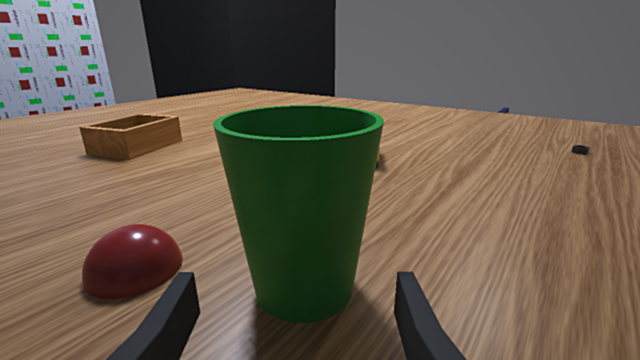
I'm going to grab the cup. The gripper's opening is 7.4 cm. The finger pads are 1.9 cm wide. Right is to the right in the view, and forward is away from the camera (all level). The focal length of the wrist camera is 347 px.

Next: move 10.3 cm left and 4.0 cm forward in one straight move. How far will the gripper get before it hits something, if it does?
All the way

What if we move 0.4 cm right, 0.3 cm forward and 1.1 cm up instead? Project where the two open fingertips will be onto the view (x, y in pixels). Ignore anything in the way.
(206, 263) and (405, 262)

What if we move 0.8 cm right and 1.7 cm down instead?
(223, 328) and (412, 327)

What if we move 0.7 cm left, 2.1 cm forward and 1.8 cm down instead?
(203, 294) and (367, 293)

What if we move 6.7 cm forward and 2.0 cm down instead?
(240, 243) and (369, 242)

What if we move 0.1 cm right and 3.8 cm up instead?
(186, 200) and (407, 199)

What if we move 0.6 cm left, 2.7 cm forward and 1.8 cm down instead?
(209, 285) and (367, 285)

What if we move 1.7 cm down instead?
(203, 327) and (392, 327)

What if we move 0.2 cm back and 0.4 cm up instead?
(194, 287) and (397, 286)
